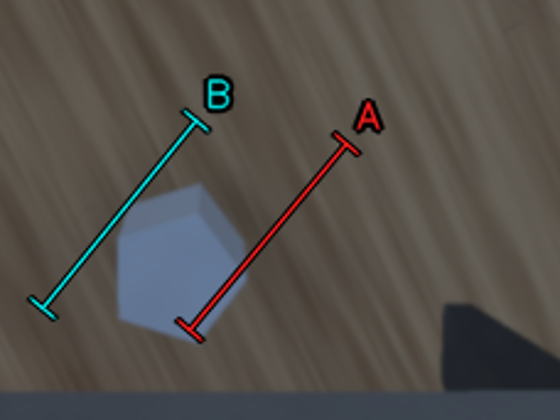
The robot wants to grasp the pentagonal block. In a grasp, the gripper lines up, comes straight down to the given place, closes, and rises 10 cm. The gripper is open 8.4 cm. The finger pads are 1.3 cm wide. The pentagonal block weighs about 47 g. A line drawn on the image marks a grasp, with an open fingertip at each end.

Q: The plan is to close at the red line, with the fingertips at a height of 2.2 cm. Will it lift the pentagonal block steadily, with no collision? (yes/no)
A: no
